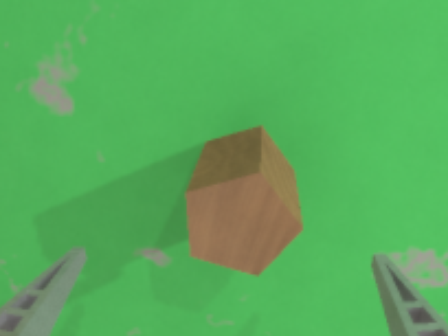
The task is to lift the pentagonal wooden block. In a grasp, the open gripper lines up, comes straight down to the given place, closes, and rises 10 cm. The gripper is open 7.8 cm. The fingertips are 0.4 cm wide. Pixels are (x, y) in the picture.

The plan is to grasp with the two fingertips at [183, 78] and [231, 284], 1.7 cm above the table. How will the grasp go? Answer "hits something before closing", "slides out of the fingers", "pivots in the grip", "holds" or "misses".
holds
